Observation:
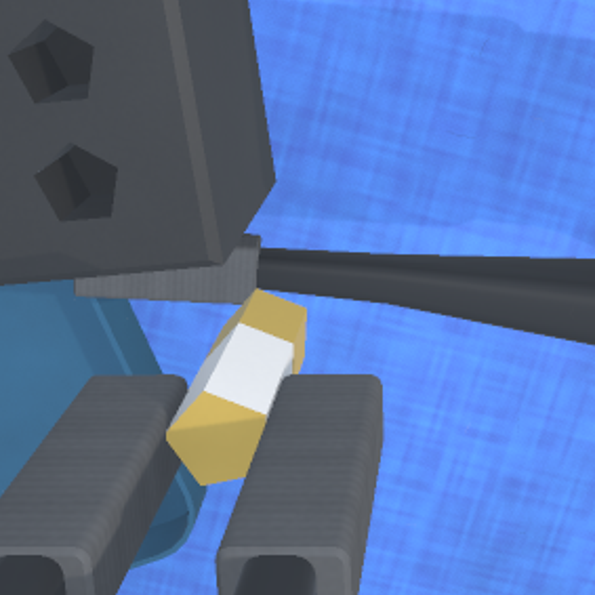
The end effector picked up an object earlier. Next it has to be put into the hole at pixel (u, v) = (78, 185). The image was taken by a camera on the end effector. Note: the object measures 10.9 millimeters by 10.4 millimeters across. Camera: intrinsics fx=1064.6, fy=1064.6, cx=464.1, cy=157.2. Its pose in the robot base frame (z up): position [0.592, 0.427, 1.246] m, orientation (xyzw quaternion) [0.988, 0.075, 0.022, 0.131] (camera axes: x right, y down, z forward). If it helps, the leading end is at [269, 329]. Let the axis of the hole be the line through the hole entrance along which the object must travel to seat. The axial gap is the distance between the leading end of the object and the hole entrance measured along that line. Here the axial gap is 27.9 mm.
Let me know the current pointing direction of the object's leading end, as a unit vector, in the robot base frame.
[0.03, 0.01, -1.00]

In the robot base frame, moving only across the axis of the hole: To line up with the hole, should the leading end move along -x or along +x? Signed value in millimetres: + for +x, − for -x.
-34.3

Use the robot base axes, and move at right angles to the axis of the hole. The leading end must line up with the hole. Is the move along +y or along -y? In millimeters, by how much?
+y, 5.1 mm

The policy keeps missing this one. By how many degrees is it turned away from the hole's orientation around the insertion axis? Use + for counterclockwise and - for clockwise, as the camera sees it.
7.0°

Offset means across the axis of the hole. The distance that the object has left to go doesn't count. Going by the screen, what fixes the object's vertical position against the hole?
Bring it higher

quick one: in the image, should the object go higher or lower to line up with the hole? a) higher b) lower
a

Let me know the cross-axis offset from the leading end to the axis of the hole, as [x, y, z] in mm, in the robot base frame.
[-34.3, 5.1, -1.1]

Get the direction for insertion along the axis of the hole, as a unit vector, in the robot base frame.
[0.03, 0.01, -1.00]
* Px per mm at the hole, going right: 6.7
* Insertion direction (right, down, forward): [0.01, -0.27, 0.96]
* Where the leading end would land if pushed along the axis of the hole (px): [303, 251]
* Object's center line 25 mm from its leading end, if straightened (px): [223, 432]
